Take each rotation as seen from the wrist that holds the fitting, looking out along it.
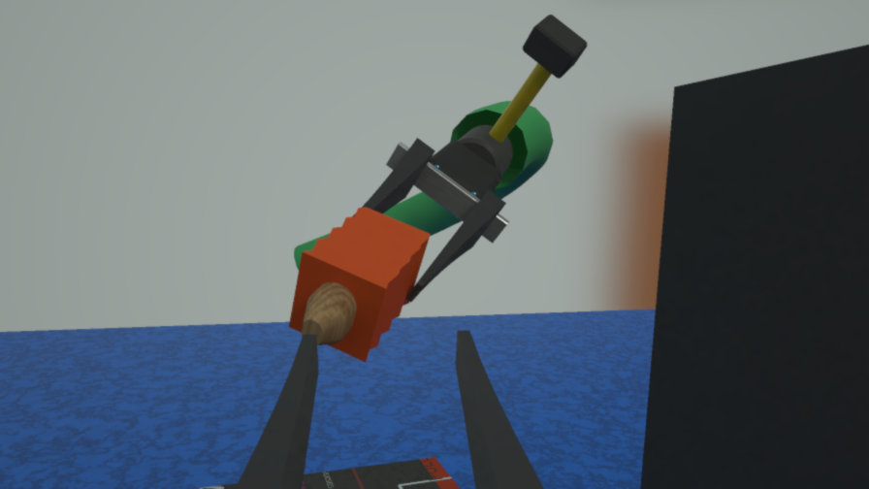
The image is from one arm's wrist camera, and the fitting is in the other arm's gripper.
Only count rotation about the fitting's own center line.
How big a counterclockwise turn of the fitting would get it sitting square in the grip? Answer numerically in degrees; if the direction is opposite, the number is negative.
+16
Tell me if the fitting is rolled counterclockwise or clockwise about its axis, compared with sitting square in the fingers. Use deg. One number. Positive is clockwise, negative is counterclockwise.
+16
